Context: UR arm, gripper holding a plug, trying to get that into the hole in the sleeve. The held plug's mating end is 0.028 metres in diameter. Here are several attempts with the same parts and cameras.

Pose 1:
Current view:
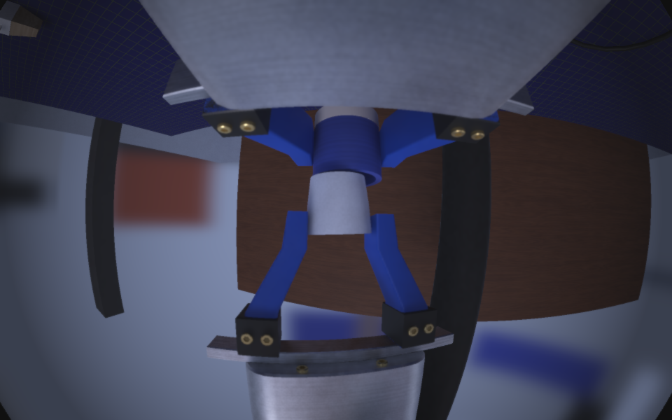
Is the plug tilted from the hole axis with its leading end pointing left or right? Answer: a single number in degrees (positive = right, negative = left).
-2
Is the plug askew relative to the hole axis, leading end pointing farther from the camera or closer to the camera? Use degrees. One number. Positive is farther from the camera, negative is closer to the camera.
-4
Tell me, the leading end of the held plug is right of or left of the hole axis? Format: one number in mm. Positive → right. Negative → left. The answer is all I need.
-5
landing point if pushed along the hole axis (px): x=337, y=175
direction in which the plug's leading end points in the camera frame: [-0.02, -0.99, 0.10]

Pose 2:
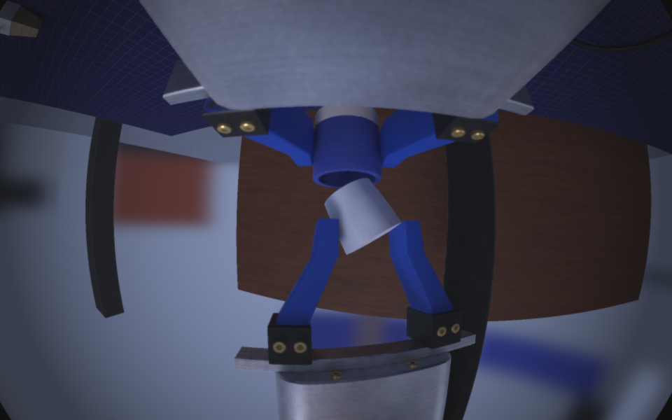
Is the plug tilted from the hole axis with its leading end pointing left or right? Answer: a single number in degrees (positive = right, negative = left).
-29
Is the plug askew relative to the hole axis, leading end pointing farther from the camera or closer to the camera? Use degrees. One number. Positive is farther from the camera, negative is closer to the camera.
4
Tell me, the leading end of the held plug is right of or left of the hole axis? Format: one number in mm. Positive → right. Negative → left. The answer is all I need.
0
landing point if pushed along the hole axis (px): x=347, y=179
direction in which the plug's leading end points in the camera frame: [-0.48, -0.84, 0.24]

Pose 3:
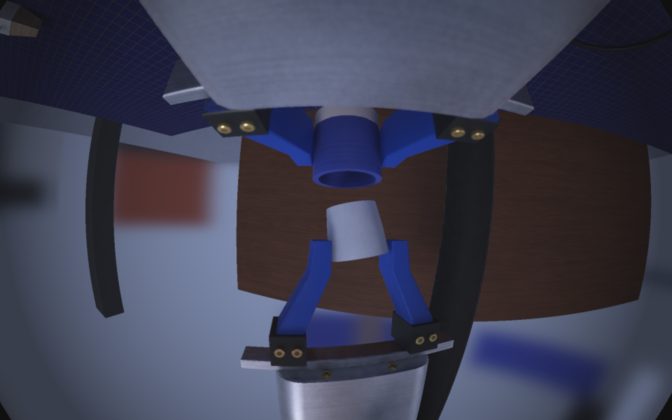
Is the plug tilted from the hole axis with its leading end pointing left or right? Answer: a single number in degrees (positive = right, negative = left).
-9
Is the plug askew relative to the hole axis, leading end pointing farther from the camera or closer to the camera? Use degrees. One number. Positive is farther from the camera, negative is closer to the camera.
-1
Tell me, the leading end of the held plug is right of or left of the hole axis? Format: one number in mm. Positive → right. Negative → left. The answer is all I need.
2
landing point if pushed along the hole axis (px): x=350, y=183
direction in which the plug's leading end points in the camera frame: [-0.15, -0.98, 0.16]

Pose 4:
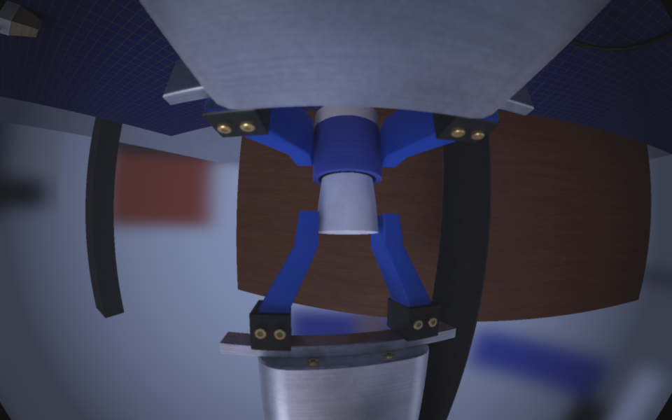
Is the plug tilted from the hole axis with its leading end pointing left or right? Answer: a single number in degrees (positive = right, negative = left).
0
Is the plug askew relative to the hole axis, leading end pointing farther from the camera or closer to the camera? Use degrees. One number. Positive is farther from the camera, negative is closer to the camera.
0
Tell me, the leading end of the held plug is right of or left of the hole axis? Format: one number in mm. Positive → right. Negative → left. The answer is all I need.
0
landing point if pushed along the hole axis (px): x=347, y=179
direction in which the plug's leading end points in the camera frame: [0.01, -0.99, 0.17]

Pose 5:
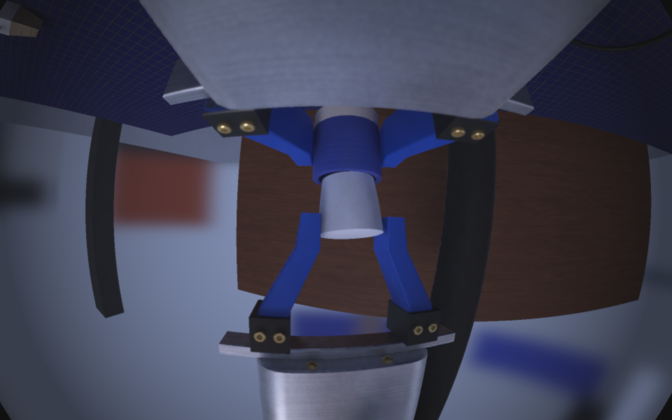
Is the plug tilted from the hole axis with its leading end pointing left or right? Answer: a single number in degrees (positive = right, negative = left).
-3
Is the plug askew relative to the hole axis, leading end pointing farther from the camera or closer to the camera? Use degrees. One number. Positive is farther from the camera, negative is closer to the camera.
5
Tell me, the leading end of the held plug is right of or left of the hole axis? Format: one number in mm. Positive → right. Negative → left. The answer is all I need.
0
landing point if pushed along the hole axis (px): x=347, y=178
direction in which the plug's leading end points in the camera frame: [-0.04, -0.96, 0.26]

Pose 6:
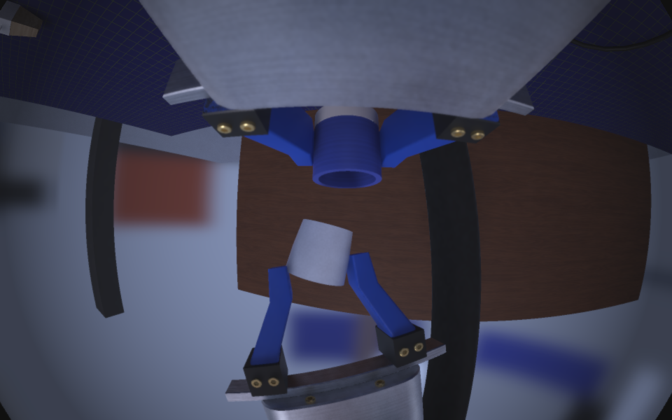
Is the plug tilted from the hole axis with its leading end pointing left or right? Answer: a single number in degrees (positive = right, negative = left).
14
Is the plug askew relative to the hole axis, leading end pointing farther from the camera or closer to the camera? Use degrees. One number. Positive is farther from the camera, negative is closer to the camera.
-1
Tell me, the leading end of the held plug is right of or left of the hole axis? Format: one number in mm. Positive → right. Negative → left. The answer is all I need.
-9
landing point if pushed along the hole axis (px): x=328, y=181
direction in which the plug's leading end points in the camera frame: [0.25, -0.96, 0.15]

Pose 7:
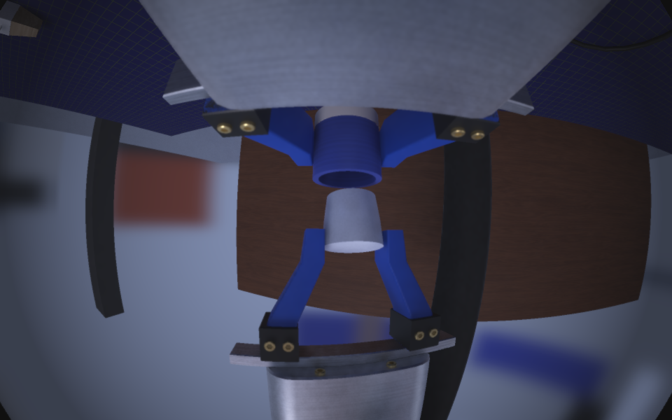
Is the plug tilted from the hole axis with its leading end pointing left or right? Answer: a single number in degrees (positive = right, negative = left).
-2
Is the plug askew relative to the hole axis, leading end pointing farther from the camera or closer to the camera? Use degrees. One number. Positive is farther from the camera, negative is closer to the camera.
11
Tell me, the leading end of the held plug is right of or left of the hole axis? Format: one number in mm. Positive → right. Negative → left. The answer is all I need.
2
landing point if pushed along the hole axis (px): x=351, y=183
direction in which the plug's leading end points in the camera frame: [-0.01, -0.94, 0.35]

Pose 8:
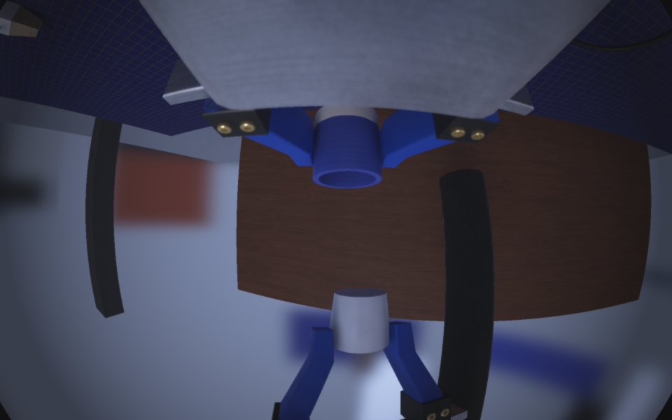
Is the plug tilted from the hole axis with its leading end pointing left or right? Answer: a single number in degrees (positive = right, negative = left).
0
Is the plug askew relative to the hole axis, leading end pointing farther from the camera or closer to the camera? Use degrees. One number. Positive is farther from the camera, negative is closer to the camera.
0
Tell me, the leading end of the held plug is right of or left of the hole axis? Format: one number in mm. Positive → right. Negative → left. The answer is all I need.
7
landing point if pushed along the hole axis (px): x=360, y=180
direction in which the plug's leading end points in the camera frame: [0.01, -0.99, 0.17]
